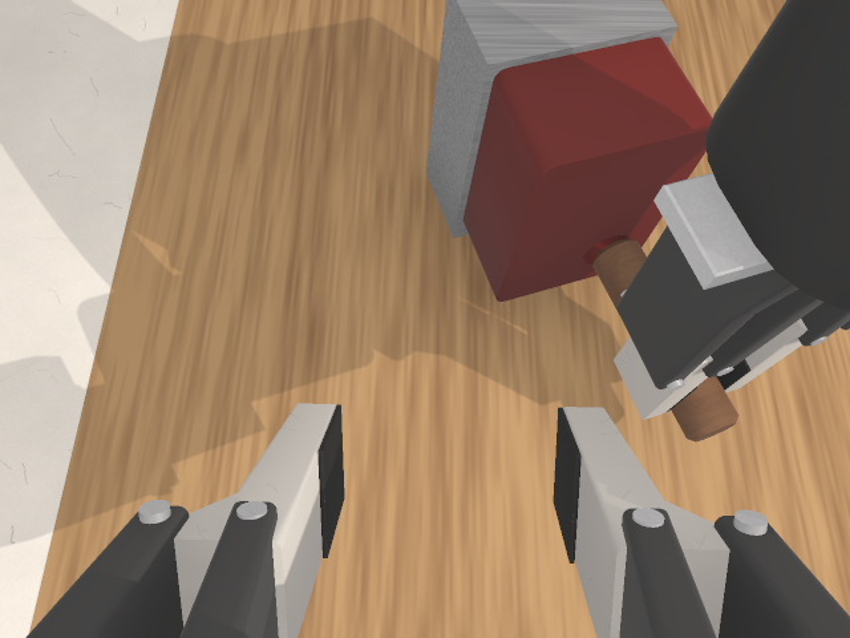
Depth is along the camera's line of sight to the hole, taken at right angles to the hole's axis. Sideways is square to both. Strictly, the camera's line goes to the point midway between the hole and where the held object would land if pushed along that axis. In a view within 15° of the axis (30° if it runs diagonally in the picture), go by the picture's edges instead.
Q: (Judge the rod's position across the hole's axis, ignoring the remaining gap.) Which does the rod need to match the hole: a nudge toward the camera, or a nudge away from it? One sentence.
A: It needs a nudge away from the camera.
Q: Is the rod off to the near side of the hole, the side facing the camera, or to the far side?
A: near
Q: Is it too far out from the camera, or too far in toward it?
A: Too far in toward the camera, 3.5 mm.
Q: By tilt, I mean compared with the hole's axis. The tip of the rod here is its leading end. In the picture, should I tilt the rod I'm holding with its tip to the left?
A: No
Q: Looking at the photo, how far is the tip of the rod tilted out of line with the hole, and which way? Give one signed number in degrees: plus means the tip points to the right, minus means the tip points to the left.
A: -2°
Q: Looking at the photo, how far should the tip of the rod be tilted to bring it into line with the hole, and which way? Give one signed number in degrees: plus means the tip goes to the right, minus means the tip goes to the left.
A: 2°
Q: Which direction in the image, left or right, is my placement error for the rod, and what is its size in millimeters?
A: Right, 2.2 mm
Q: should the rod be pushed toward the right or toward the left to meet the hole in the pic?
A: toward the left
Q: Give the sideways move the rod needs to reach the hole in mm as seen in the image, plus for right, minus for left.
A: -2.2 mm
